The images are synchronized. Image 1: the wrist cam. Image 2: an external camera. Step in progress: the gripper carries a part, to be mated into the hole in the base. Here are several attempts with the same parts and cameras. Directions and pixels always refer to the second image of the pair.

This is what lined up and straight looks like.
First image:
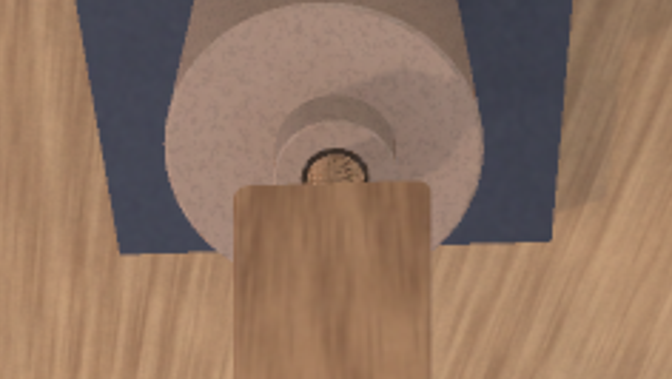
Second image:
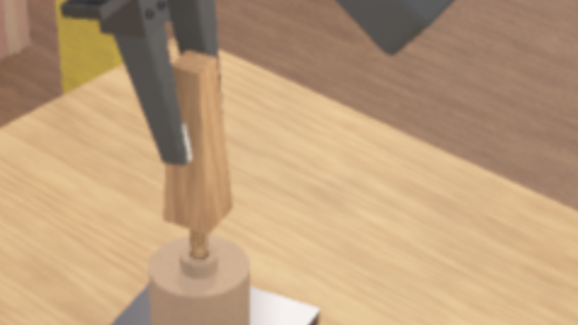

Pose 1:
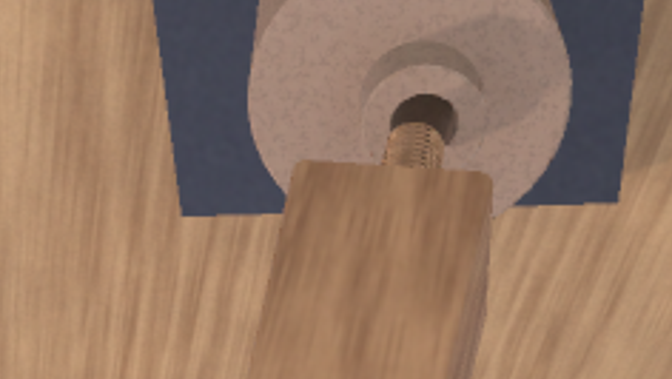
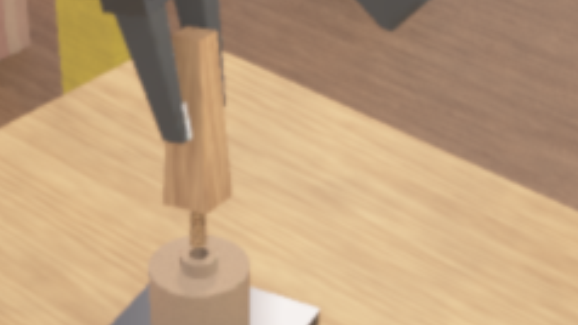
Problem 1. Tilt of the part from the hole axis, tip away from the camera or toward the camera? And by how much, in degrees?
12 deg toward
